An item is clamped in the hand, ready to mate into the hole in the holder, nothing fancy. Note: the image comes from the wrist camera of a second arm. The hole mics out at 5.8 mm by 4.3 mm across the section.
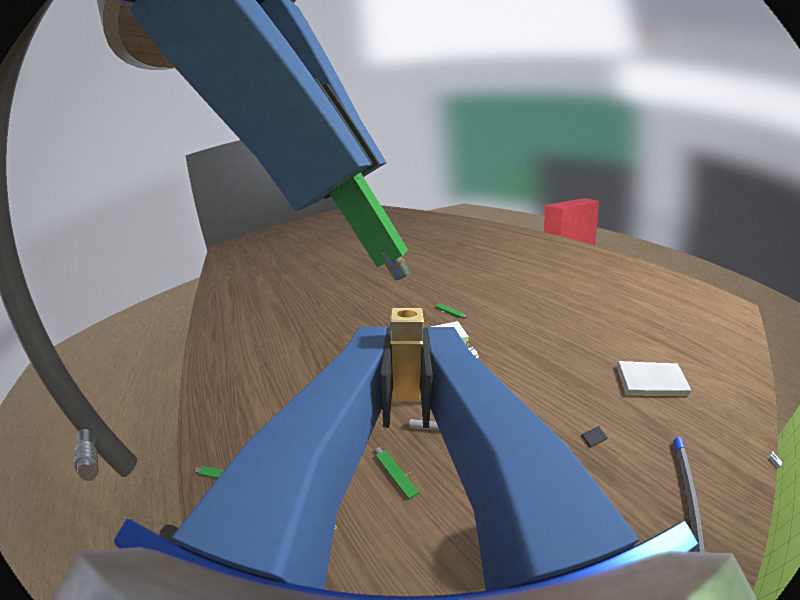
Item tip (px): (402, 275)
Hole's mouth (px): (406, 313)
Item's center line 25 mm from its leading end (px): (353, 196)
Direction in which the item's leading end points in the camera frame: [0.50, 0.79, 0.36]
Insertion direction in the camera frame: [0.00, 0.89, 0.46]
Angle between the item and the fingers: 0.0°
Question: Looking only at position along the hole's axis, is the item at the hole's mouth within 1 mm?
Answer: No
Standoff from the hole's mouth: 10.2 mm
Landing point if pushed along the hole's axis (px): (403, 309)
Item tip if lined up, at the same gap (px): (406, 279)
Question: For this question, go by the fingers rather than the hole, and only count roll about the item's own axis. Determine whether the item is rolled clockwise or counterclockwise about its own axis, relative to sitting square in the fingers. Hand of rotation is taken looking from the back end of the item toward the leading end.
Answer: Clockwise
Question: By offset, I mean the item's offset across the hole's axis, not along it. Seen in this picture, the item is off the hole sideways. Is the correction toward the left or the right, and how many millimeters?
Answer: Toward the right, 1.0 mm
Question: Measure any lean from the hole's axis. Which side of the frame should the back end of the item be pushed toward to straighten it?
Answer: Right
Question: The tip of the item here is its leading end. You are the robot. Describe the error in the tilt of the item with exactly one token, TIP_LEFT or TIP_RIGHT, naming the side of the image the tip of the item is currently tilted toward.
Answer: TIP_RIGHT
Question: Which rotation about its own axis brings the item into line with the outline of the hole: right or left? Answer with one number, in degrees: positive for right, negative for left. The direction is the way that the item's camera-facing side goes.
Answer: 22.5
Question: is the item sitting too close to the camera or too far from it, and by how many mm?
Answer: too far from the camera, 2.8 mm
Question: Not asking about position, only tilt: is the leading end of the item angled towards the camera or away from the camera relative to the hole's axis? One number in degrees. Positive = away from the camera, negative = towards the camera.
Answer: -2.8
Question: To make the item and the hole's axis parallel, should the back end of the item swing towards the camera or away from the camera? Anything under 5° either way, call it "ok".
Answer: ok
